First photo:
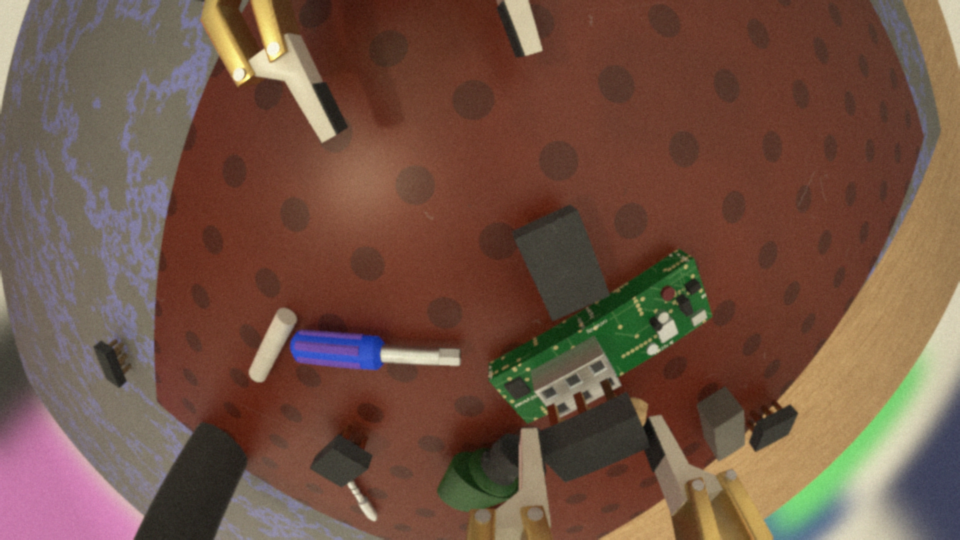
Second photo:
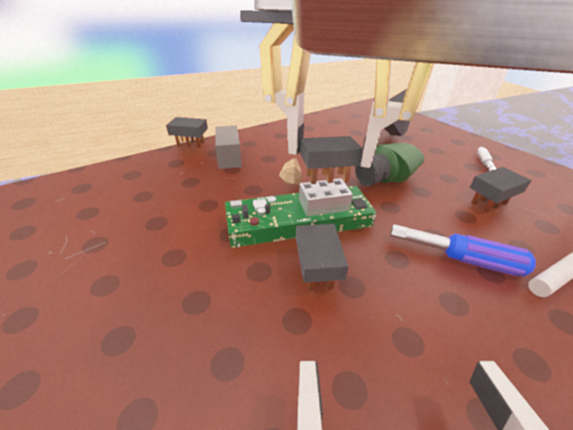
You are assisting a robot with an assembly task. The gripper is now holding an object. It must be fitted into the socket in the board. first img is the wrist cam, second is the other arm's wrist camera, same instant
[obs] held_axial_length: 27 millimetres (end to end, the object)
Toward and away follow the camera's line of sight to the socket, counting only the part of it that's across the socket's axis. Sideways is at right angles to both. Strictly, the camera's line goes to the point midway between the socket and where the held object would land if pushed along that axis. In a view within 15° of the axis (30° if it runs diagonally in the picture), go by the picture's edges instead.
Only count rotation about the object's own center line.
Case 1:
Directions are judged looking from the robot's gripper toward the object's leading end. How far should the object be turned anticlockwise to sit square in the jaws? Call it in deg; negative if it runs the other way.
-31
